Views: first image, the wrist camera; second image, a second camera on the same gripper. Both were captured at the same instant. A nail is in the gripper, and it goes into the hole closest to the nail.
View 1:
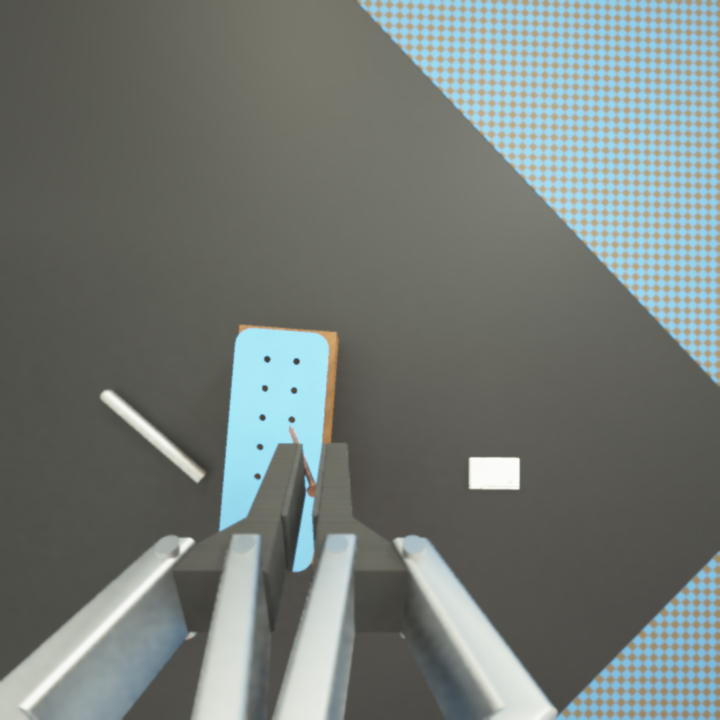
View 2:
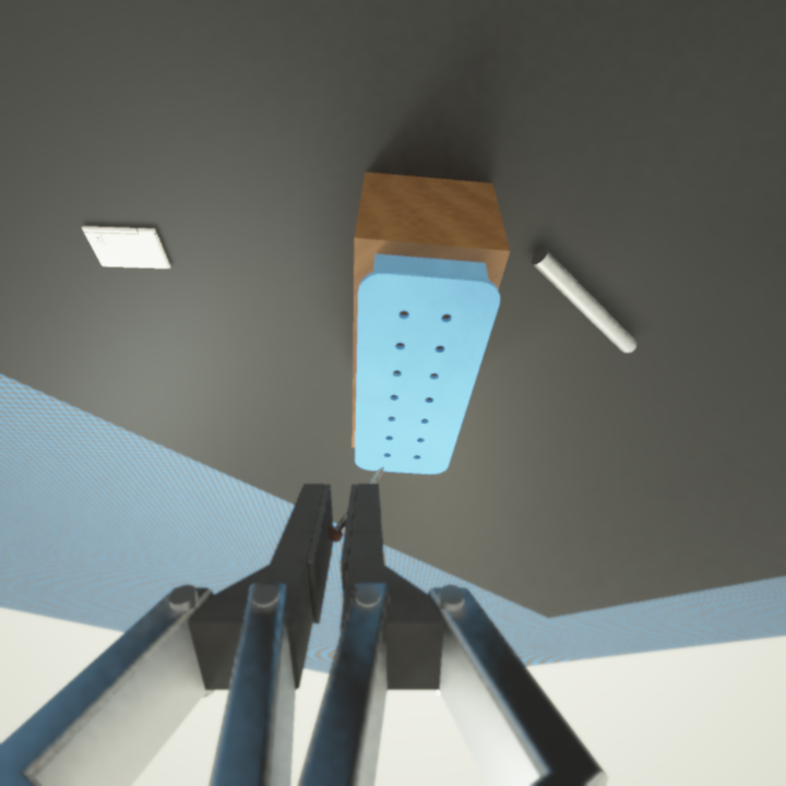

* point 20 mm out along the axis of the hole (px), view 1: (283, 426)

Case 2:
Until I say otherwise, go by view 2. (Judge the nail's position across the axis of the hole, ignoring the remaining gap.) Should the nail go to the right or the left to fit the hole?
It should go to the right.
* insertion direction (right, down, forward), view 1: [-0.03, 0.03, 1.00]

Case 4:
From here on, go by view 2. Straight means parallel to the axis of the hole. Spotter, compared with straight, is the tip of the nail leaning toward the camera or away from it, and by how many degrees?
Away from the camera, 25.6°

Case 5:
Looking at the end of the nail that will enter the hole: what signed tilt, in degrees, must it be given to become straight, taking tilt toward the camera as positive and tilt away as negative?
25.6°
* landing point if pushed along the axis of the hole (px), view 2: (386, 419)
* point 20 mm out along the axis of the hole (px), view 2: (389, 469)
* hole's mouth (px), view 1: (291, 419)
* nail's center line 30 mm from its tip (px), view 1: (311, 481)
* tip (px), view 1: (289, 425)
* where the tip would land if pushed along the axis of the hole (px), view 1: (296, 419)

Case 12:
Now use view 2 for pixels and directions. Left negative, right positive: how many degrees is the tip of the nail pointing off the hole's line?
19.7°

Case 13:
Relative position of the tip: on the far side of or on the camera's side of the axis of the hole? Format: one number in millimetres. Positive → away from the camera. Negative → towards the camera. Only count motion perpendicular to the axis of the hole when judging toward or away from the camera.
0.2
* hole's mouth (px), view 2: (391, 419)
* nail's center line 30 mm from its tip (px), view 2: (341, 525)
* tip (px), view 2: (383, 466)
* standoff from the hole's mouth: 19.1 mm
